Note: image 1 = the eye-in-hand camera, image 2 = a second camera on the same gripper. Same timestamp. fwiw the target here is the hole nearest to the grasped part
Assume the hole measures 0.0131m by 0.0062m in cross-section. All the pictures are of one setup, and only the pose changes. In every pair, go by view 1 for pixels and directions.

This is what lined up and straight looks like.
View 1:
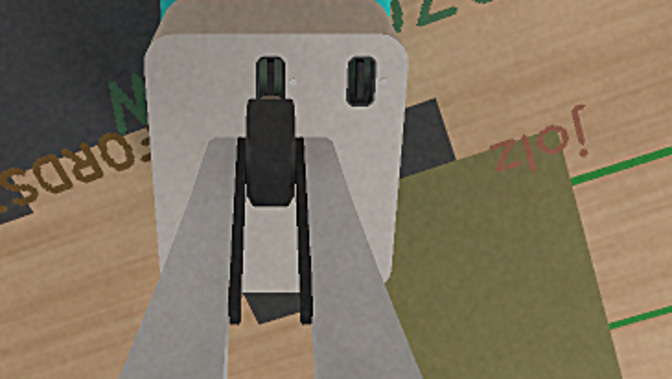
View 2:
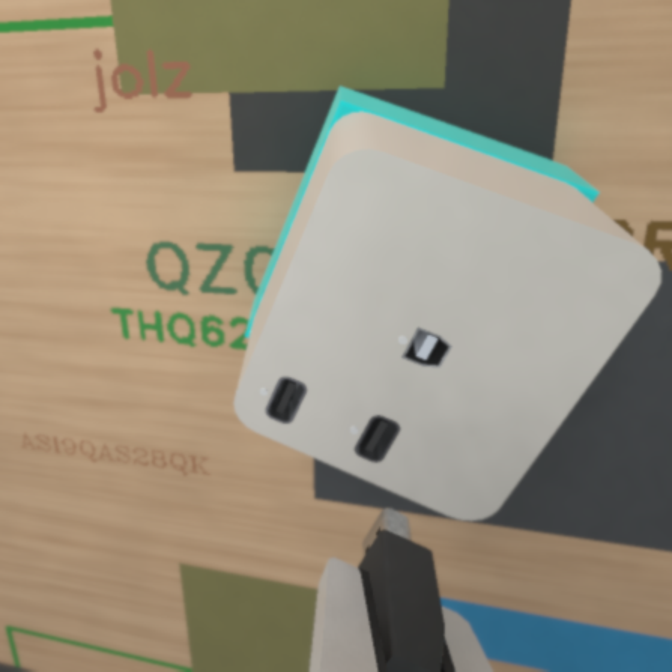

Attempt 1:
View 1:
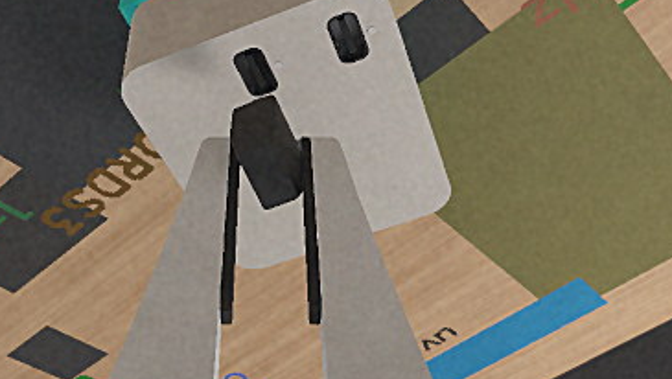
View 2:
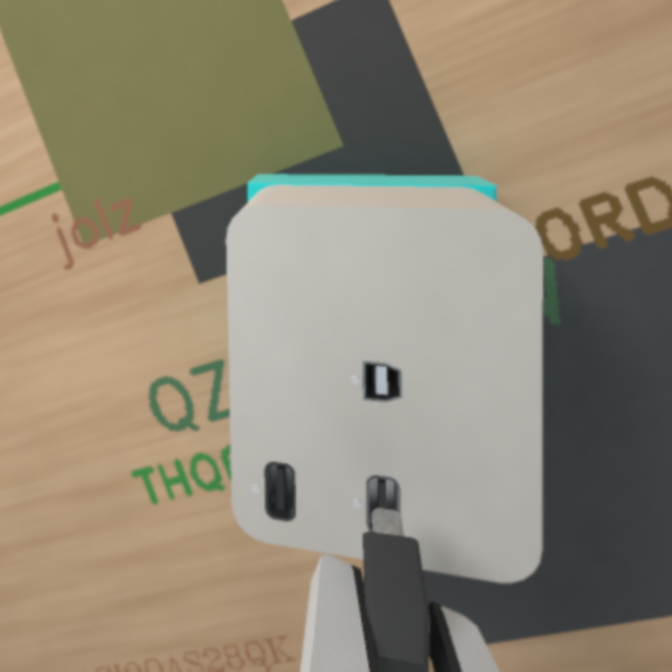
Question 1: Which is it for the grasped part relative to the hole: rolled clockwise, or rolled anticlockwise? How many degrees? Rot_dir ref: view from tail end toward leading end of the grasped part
anticlockwise, 2 deg
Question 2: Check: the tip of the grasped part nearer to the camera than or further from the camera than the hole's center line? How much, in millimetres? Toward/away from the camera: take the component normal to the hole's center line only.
further, 4.6 mm
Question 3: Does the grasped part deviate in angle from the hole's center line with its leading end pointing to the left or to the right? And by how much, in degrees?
right, 4 deg
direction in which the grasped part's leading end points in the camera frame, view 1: [0.00, -0.37, 0.93]

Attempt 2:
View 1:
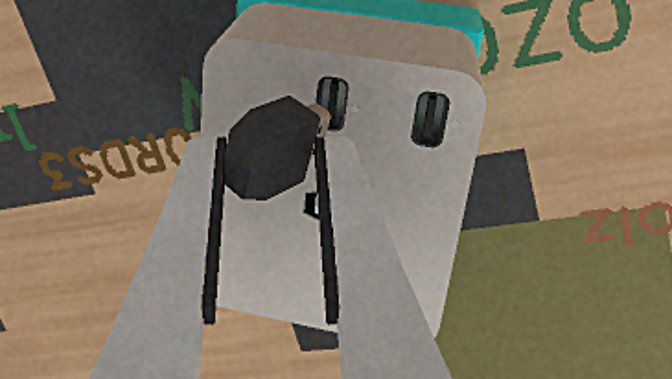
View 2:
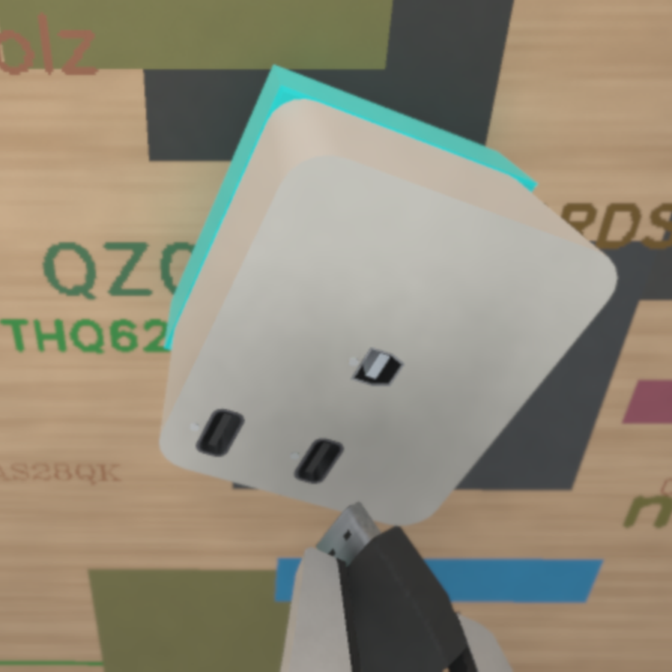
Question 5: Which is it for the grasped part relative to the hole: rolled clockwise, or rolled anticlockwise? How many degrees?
clockwise, 9 deg
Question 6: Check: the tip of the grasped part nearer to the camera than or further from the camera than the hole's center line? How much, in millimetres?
further, 1.0 mm
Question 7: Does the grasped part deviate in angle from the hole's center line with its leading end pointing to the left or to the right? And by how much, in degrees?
right, 32 deg
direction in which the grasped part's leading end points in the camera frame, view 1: [0.70, -0.21, 0.68]
